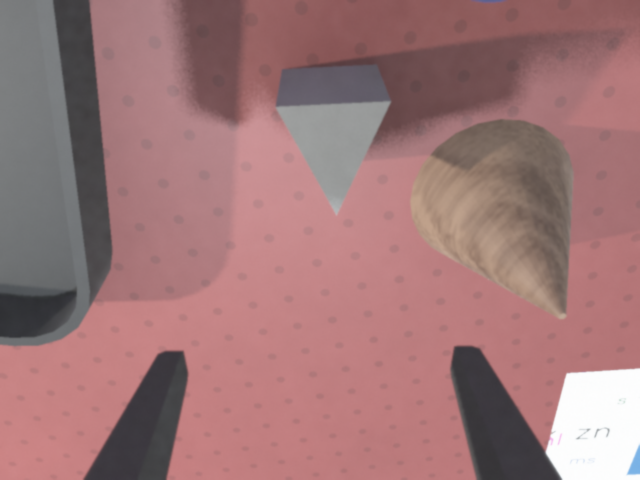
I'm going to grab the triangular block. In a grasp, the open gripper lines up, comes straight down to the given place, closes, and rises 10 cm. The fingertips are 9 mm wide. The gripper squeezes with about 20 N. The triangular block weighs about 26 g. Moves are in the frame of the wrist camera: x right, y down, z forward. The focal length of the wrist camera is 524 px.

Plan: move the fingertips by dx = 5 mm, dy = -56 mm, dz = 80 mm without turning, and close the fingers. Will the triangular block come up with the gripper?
Yes

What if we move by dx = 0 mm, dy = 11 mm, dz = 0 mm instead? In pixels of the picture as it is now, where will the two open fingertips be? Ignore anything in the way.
(186, 409) and (451, 405)

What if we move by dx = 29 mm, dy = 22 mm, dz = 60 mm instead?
(317, 384) and (493, 381)

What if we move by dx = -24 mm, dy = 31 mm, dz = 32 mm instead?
(133, 442) and (341, 438)
